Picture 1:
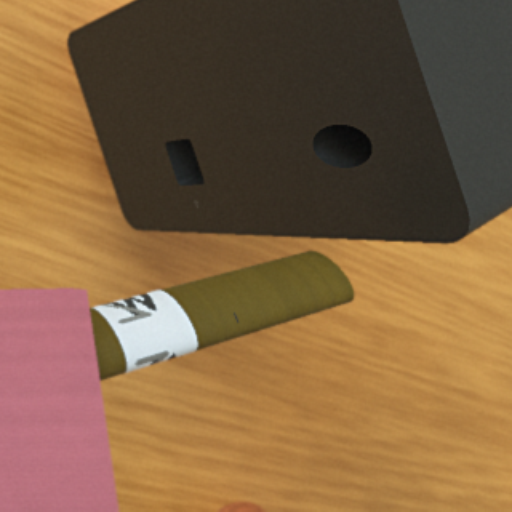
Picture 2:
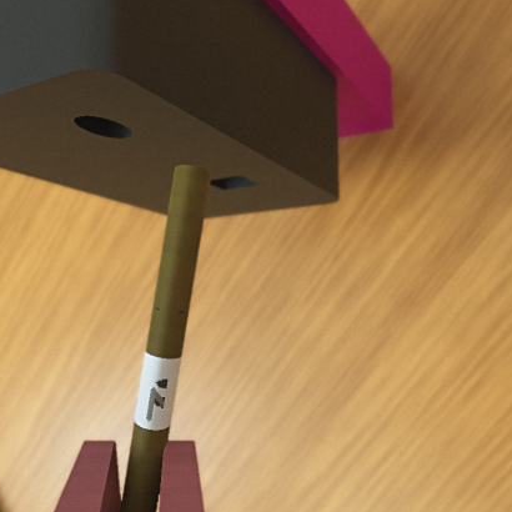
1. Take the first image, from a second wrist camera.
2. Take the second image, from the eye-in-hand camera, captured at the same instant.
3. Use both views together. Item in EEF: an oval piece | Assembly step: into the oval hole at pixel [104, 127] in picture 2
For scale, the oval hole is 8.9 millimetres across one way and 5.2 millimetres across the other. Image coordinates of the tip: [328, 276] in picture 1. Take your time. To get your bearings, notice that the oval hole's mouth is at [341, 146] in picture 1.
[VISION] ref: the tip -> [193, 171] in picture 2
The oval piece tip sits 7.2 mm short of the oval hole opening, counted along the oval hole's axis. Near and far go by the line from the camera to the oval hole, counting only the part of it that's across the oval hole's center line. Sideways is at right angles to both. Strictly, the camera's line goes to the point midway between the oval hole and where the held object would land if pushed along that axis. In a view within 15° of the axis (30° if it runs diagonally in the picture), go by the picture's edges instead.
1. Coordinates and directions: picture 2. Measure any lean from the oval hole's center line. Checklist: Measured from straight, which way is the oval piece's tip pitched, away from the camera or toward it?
The tip is pitched 7° toward the camera.
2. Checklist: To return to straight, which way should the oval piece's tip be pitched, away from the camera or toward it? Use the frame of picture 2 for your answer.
The tip should be pitched 7° away from the camera.
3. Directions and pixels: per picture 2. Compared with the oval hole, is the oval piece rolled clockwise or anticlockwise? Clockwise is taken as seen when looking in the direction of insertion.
clockwise
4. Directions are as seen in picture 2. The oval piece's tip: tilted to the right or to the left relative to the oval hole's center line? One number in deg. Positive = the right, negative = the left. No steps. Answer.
9
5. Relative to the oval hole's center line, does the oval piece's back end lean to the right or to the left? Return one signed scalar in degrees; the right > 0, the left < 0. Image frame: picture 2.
-9
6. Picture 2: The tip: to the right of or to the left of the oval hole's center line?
right
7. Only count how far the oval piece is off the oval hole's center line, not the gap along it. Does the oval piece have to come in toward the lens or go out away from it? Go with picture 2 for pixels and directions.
out
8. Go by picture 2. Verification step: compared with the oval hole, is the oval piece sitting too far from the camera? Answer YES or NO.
NO
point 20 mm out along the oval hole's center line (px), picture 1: [207, 209]
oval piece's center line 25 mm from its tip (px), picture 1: [133, 331]
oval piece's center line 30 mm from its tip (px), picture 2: [150, 438]
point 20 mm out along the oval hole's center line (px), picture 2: [101, 290]
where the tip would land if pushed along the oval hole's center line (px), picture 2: [193, 108]
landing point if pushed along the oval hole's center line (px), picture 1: [371, 250]
